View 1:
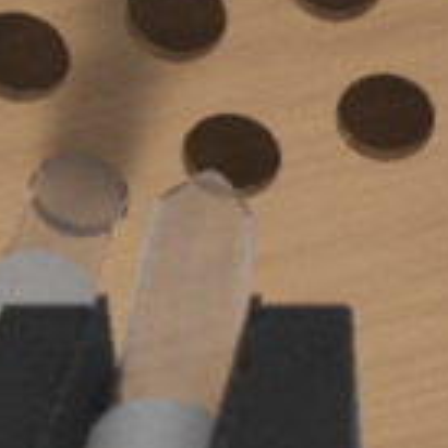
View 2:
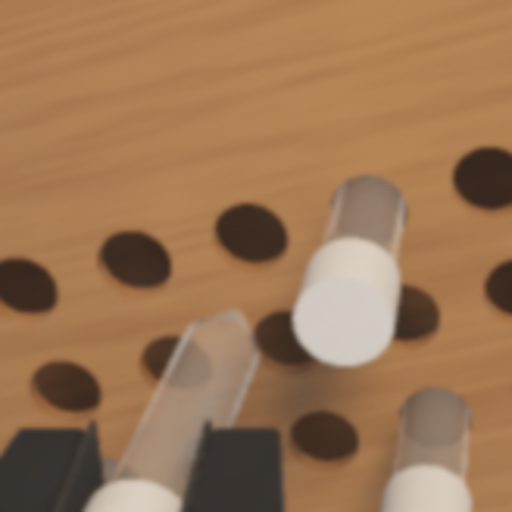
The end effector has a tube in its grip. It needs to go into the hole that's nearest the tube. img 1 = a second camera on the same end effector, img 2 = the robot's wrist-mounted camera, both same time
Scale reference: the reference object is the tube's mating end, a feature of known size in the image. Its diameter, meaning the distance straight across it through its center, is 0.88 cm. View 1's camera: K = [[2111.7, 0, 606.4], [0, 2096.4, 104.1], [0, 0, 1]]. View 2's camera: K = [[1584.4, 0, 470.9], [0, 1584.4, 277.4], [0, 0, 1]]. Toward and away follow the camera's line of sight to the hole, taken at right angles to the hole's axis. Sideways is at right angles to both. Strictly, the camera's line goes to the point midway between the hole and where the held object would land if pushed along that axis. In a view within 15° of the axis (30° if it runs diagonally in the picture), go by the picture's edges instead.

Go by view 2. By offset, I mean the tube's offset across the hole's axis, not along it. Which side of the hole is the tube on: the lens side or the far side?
the far side

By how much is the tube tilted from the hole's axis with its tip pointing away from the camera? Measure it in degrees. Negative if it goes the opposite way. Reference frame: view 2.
-1.1

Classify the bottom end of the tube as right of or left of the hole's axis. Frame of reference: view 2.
Right

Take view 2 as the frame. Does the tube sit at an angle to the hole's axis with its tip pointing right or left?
Right

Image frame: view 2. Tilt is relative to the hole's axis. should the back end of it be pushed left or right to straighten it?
right
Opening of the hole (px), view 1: x=231, y=156
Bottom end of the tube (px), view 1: x=210, y=180
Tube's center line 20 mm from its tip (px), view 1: x=189, y=299
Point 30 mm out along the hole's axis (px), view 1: x=186, y=327
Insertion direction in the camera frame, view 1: [-0.04, -0.45, 0.89]
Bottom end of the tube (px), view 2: x=235, y=317
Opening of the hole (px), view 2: x=250, y=237
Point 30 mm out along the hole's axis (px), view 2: x=205, y=358
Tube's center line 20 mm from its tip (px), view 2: x=194, y=407
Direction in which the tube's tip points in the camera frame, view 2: [0.08, -0.45, 0.89]
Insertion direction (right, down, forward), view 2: [0.04, -0.45, 0.89]
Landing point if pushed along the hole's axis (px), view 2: x=252, y=269
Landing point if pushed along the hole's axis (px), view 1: x=228, y=116

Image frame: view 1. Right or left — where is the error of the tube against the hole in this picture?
Left

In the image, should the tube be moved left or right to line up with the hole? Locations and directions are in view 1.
Right
